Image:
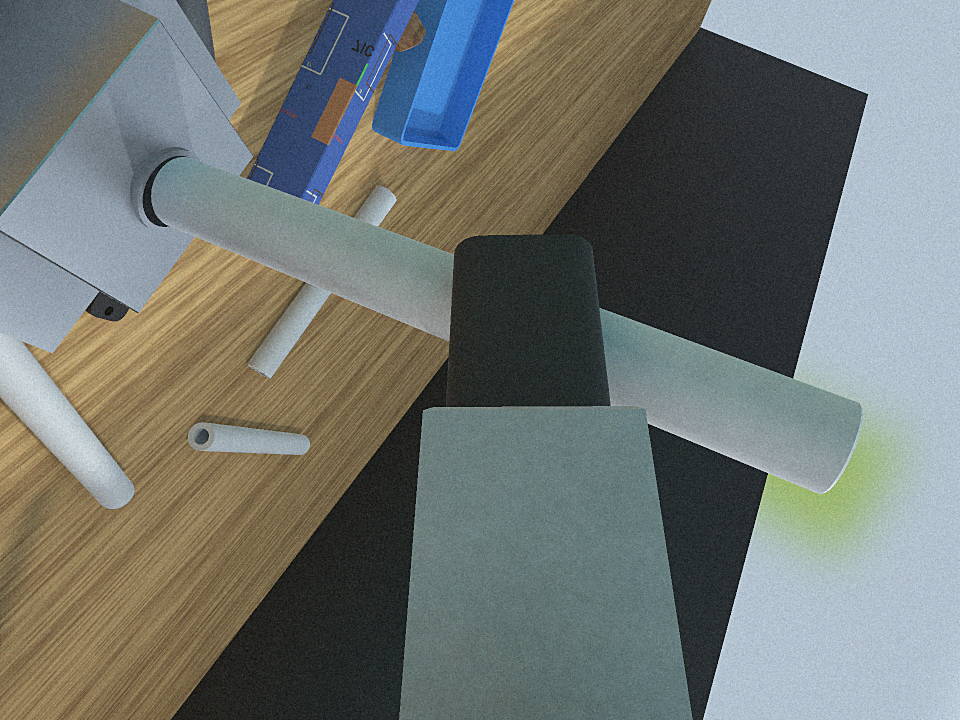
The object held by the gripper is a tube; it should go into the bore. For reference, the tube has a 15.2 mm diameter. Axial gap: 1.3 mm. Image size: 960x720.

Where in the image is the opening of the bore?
(173, 192)
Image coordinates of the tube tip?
(181, 192)
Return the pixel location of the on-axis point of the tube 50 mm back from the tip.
(376, 268)
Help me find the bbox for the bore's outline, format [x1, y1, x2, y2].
[142, 155, 201, 226]
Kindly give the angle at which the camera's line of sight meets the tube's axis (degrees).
45°
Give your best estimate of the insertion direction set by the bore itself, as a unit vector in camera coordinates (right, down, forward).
[-0.87, -0.46, 0.18]
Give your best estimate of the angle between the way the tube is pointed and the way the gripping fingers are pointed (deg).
63°
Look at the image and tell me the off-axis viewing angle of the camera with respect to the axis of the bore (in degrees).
51°
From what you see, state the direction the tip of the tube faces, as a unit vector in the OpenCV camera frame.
[-0.88, -0.37, 0.29]
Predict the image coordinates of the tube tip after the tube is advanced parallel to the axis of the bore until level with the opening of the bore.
(176, 190)
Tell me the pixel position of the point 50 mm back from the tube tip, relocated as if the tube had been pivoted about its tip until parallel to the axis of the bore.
(376, 296)
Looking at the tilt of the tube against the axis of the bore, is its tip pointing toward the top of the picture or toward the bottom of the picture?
down
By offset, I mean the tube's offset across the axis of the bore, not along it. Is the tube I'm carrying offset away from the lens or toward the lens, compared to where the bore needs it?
It's offset away from the lens.
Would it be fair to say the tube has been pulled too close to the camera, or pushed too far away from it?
pushed
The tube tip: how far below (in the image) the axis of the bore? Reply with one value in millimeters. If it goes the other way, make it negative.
-1
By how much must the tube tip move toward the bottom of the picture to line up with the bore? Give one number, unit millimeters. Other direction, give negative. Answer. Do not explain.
+1
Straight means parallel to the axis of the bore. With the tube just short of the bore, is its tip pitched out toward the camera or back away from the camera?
Back away from the camera
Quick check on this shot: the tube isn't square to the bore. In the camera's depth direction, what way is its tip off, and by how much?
Away from the camera, 7°
